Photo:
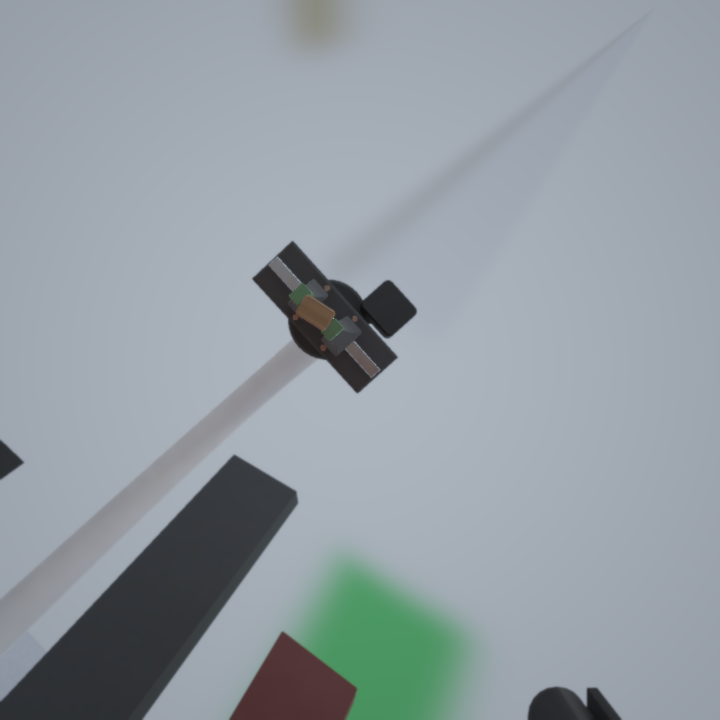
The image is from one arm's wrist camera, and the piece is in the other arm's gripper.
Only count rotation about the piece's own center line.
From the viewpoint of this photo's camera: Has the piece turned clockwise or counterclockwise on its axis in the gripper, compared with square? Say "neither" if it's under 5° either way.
Counterclockwise

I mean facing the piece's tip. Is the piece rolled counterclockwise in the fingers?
Yes
